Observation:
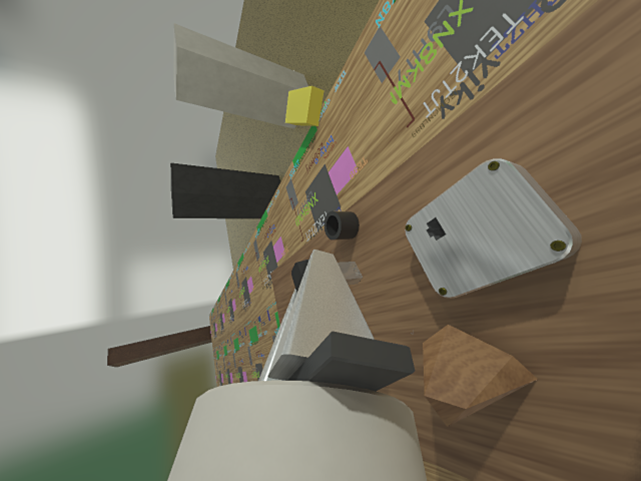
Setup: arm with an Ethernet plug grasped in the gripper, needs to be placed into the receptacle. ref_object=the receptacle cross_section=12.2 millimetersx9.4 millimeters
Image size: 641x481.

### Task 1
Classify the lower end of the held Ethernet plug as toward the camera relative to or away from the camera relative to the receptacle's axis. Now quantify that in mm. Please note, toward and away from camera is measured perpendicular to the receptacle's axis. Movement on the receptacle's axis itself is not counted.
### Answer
Away, 28.6 mm

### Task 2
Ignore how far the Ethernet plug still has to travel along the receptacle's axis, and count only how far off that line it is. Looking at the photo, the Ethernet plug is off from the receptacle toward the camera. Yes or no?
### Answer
No

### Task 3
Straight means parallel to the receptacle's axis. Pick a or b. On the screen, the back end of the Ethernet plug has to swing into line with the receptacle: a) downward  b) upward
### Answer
a

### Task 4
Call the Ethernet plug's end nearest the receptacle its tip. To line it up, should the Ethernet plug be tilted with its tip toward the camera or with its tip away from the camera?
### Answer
Tilt it 4° with its tip away from the camera.

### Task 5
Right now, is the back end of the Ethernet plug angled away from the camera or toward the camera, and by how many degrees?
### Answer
Away from the camera, 4 degrees

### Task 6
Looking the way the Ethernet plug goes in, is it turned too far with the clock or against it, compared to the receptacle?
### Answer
Against it

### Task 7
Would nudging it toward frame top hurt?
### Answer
No

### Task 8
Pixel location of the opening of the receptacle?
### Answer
(435, 228)

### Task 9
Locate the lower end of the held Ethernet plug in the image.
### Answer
(356, 272)

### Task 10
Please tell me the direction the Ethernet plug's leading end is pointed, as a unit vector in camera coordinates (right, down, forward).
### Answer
[0.88, 0.00, 0.48]

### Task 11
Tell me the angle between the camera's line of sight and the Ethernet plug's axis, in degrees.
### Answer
53 deg

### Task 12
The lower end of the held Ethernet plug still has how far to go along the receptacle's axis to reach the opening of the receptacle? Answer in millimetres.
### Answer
40.7 mm

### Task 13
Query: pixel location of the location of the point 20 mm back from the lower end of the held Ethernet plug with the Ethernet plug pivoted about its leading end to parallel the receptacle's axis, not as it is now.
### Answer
(329, 276)

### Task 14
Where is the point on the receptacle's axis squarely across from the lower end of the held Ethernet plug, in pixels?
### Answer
(390, 230)
